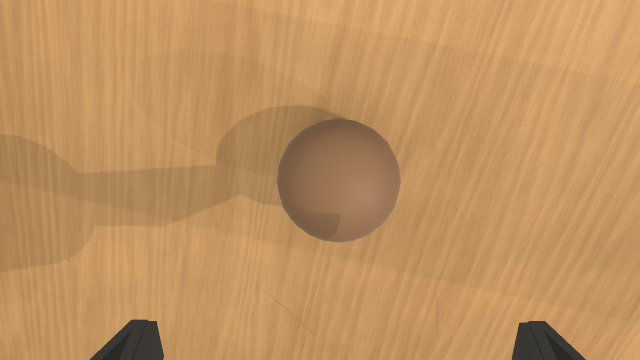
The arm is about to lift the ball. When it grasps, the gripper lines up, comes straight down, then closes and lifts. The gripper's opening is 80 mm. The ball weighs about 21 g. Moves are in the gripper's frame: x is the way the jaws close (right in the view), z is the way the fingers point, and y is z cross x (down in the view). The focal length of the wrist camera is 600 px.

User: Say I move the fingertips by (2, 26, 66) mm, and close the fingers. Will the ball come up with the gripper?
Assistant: No

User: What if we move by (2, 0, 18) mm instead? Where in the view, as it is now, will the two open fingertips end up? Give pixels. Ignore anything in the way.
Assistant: (188, 284) and (505, 285)

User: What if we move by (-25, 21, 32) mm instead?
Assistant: (113, 306) and (387, 307)

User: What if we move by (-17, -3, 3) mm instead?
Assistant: (92, 318) and (439, 319)

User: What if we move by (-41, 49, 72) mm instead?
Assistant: (120, 287) and (333, 288)
